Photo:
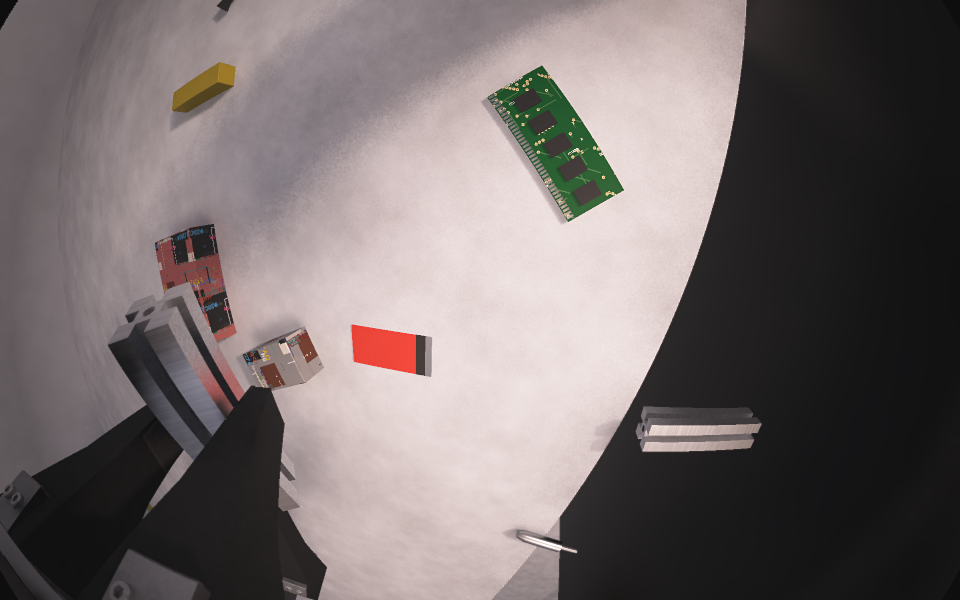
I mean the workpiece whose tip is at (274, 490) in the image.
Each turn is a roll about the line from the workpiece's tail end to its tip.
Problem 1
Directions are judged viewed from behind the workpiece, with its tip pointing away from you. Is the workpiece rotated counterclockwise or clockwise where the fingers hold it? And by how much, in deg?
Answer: 22 deg counterclockwise
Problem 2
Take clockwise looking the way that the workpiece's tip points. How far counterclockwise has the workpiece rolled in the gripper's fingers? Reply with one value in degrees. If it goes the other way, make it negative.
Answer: 22
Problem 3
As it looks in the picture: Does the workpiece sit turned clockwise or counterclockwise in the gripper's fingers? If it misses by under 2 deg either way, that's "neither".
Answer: counterclockwise
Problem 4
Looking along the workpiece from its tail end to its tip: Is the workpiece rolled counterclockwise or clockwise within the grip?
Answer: counterclockwise
